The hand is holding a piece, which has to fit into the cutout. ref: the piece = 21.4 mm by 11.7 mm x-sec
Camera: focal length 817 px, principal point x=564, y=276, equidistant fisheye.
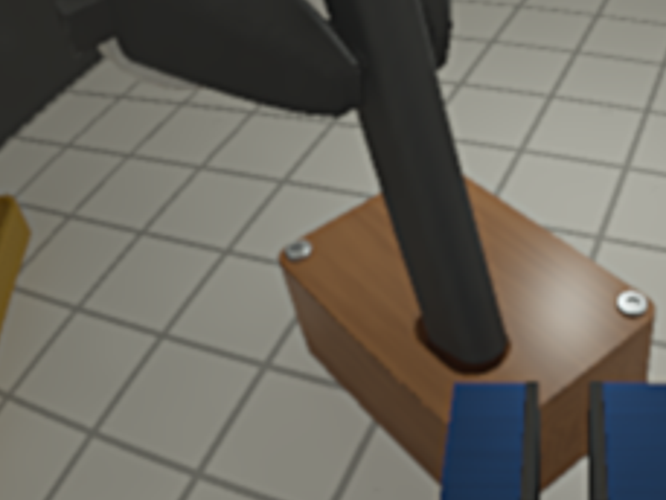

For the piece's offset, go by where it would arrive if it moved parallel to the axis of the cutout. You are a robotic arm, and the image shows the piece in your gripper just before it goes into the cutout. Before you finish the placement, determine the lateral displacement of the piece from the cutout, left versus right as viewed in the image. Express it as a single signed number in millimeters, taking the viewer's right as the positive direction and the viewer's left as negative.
+2 mm
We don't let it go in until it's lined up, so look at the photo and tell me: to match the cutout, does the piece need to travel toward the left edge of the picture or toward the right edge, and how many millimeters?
Toward the left edge, 2 mm
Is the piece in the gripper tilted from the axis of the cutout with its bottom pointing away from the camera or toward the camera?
Toward
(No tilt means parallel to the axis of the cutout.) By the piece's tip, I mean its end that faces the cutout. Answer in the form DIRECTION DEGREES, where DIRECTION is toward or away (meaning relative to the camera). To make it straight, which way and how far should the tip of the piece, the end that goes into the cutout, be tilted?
away 12
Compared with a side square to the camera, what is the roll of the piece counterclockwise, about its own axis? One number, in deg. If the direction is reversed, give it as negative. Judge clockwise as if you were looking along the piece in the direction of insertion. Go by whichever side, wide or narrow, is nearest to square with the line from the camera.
28
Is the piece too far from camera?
No
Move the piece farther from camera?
Yes
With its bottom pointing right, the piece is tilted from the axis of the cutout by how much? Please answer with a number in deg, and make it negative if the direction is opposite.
8
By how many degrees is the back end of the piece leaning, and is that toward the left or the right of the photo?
8°, toward the left.
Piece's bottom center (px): x=468, y=340
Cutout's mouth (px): x=458, y=335
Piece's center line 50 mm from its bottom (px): x=405, y=129
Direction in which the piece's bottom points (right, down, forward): [0.18, 0.82, 0.54]
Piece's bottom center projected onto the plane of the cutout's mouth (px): x=469, y=348
